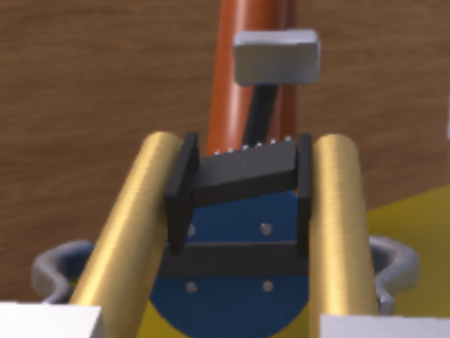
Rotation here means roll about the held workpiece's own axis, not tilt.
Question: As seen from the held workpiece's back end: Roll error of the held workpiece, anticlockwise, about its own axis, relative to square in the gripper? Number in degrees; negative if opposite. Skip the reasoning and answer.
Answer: 13
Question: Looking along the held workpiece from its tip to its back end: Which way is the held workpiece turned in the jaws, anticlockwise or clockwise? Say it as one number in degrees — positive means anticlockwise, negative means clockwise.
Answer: -13
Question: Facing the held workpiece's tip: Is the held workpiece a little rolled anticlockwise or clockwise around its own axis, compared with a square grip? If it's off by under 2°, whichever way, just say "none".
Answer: Clockwise
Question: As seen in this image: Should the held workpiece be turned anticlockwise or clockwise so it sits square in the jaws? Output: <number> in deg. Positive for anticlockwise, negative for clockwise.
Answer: -13
